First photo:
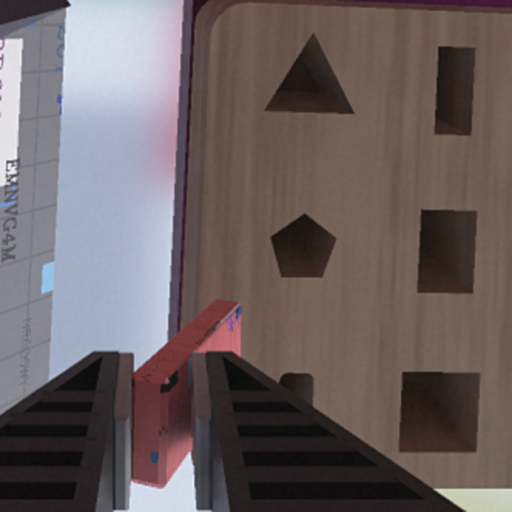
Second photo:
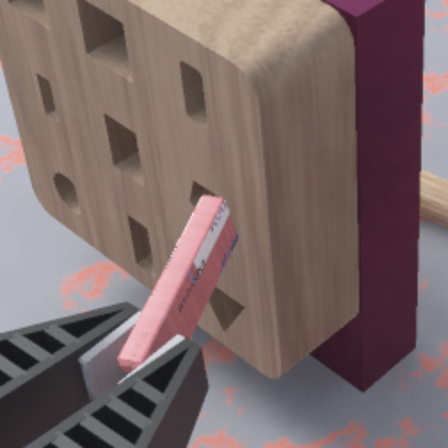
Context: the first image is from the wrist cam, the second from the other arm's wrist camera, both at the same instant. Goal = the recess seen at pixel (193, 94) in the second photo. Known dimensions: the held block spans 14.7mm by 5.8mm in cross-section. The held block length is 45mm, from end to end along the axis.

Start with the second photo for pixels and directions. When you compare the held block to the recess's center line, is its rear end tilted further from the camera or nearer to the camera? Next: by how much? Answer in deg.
Nearer, 10°
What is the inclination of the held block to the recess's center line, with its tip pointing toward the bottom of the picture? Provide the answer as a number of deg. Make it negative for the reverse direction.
-24
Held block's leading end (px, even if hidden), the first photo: [227, 339]
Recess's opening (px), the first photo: [295, 411]
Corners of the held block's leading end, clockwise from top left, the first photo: [218, 303], [237, 305], [237, 375], [217, 372]
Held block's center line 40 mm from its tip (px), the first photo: [157, 418]
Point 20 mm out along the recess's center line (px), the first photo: [322, 478]
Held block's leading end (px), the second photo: [221, 214]
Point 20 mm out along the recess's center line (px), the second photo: [122, 136]
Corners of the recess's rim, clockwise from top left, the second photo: [178, 58], [201, 72], [208, 130], [186, 116]
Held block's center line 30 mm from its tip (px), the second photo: [167, 323]
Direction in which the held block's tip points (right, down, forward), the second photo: [0.26, -0.75, 0.61]
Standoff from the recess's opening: 9.2 mm
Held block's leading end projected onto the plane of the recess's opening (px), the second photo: [252, 194]
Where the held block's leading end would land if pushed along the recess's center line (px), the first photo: [220, 316]
